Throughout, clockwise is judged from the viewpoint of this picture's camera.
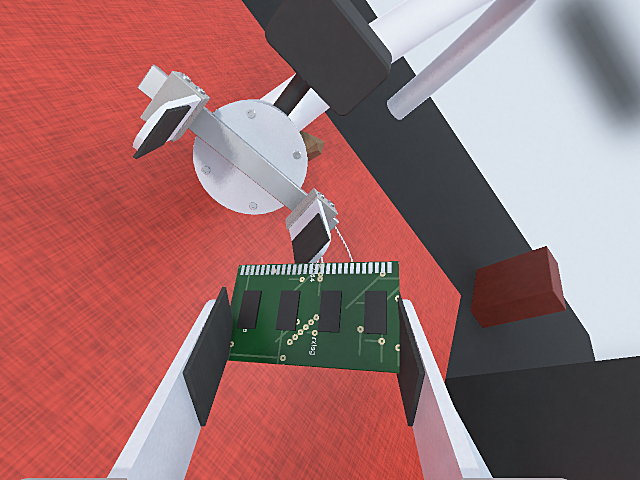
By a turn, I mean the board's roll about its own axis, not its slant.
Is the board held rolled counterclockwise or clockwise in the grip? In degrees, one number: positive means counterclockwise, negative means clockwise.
+16
